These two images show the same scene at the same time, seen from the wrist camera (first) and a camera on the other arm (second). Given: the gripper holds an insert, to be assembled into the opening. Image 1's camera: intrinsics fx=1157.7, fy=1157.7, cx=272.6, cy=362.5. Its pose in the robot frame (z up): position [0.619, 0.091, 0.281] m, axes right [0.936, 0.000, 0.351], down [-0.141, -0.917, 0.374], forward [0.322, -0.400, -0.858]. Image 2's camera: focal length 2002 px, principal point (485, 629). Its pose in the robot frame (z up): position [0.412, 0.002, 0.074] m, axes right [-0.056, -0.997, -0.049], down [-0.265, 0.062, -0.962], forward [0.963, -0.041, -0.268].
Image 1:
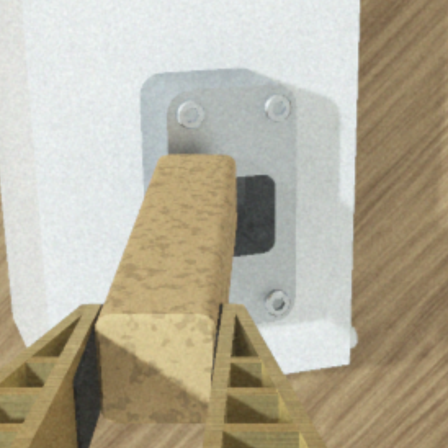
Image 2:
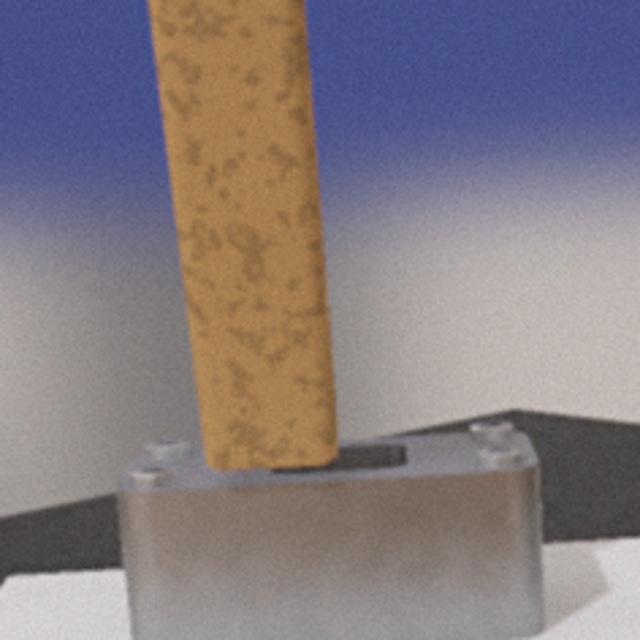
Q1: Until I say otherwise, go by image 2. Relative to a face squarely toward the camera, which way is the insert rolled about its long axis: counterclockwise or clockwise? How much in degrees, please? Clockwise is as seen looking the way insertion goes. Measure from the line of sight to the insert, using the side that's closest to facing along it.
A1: Clockwise, 4 deg
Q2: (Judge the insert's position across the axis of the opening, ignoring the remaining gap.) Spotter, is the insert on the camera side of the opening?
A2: Yes
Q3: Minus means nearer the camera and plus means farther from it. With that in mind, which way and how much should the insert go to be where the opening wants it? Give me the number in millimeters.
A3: +11.5 mm
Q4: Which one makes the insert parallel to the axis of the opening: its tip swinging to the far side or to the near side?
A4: Near side
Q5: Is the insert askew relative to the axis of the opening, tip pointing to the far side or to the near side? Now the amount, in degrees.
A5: Far side, 21 deg
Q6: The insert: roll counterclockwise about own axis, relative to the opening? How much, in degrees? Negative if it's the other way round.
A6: 0
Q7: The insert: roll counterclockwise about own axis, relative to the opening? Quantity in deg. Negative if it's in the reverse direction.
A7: 0
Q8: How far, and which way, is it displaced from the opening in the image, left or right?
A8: 9.4 mm left
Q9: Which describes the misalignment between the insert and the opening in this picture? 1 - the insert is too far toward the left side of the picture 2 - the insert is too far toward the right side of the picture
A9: 1
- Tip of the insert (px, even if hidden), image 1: (197, 192)
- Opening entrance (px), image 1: (237, 217)
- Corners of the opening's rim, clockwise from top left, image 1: (196, 180), (275, 173), (275, 252), (198, 261)
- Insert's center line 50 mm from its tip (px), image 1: (182, 260)
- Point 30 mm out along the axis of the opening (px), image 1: (280, 252)
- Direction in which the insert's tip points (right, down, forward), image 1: [0.00, -0.40, 0.92]
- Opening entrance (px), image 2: (339, 458)
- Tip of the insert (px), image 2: (272, 436)
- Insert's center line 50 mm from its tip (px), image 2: (238, 98)
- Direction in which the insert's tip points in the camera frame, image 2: [0.03, 0.81, 0.59]
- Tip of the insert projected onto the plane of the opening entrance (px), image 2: (276, 477)
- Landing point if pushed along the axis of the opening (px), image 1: (190, 186)
